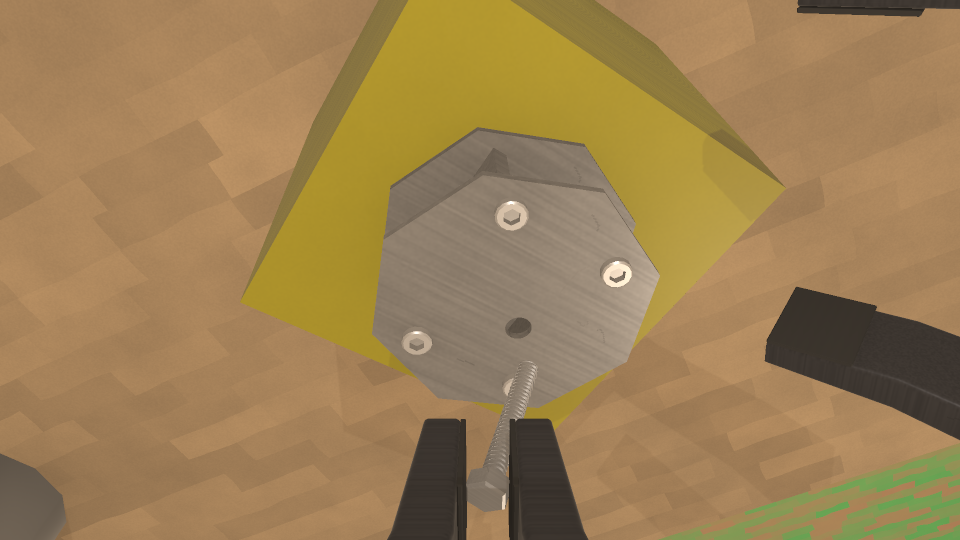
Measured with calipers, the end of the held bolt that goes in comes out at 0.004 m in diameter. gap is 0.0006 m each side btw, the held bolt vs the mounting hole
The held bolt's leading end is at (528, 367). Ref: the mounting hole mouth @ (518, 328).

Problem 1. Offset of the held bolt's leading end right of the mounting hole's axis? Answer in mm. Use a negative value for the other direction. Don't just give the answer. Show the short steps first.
Tip at (528, 367), mounting hole at (518, 328)
Gap along the axis ≈ 7.1 mm
Pushed straight in, it lands at (524, 343)
Its miss has a component of 4.0 px right
Scale that way ≈ 5.18 px/mm
Offset = 4.0 / 5.18 = 0.8 mm
Answer: 0.8
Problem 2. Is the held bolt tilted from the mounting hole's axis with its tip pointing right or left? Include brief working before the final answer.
Tip at (528, 367)
30 mm back along its center line: (485, 495)
If it were straight, that would be at (549, 500)
The difference has a component of 61.8 px left
At about 6.61 px/mm, that's 61.8 / 6.61 = 9.3 mm
Its back end leans asin(9.3 / 30) = 18° that way, so its tip points right
Answer: right
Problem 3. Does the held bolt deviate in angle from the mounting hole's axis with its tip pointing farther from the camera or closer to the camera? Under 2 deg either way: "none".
farther
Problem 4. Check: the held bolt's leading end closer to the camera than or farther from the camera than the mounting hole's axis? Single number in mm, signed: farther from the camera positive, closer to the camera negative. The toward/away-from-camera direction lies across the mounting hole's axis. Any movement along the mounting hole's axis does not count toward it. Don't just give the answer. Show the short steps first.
Tip at (528, 367), mounting hole at (518, 328)
Gap along the axis ≈ 7.1 mm
Pushed straight in, it lands at (524, 343)
Its miss has a component of 16.0 px farther from the camera
Scale that way ≈ 4.02 px/mm
Offset = 16.0 / 4.02 = 4.0 mm
Answer: 4.0
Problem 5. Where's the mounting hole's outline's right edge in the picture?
(531, 326)
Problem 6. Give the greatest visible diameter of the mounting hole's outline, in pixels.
27 px
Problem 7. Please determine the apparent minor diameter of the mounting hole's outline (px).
21 px
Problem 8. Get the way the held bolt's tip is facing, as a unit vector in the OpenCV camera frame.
[0.26, -0.54, 0.80]
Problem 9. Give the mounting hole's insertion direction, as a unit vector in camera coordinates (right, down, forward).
[-0.06, -0.56, 0.83]
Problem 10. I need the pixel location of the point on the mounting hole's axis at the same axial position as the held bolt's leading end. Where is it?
(521, 352)
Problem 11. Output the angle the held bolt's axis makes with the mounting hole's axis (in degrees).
18 deg
